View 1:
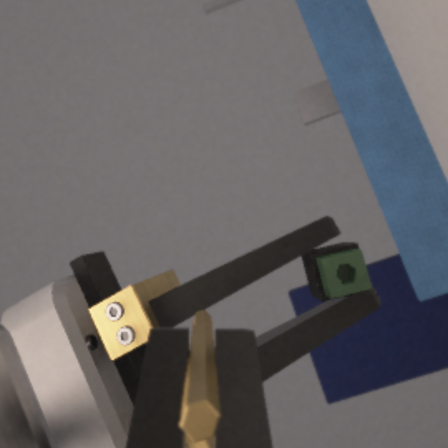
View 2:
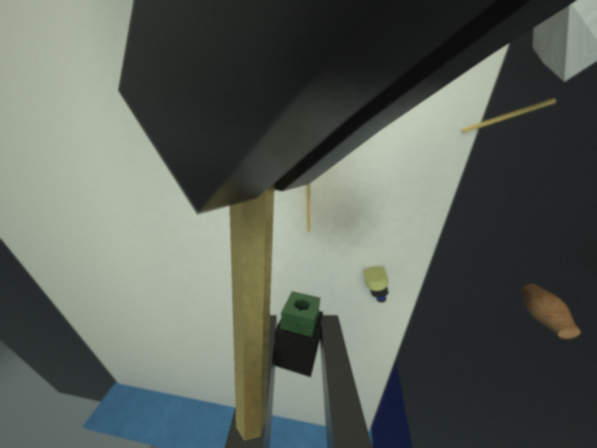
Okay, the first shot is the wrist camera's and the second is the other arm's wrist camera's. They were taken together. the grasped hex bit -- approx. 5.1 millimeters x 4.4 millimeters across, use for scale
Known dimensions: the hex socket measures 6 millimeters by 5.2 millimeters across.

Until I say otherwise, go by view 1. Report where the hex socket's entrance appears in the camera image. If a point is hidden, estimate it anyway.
[346, 273]

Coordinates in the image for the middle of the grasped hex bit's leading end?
[202, 318]

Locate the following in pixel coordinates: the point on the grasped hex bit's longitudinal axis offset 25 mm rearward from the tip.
[202, 336]

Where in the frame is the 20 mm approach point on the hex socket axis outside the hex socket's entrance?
[367, 279]

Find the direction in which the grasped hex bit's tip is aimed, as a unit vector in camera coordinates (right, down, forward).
[-0.02, 0.19, 0.98]

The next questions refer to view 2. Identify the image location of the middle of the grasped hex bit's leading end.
[251, 424]

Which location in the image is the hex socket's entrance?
[302, 304]

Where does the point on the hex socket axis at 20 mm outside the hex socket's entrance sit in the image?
[306, 254]

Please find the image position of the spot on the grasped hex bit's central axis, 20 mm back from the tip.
[251, 335]

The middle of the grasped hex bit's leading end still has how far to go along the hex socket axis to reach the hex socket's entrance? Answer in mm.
8.0 mm

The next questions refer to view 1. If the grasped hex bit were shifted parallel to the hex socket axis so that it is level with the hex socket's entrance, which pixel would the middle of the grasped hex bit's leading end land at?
[202, 314]

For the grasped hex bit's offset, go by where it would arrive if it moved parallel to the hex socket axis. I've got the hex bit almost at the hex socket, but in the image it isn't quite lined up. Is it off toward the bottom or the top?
bottom

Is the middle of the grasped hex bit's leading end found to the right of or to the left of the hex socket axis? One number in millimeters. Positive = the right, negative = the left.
-42.1

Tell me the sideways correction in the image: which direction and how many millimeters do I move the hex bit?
Right, 42.1 mm

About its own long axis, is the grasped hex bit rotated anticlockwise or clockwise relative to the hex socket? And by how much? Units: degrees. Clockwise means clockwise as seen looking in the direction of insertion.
0 degrees

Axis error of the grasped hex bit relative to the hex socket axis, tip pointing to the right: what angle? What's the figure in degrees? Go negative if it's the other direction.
0

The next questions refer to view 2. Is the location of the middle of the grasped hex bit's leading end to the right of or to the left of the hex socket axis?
Left
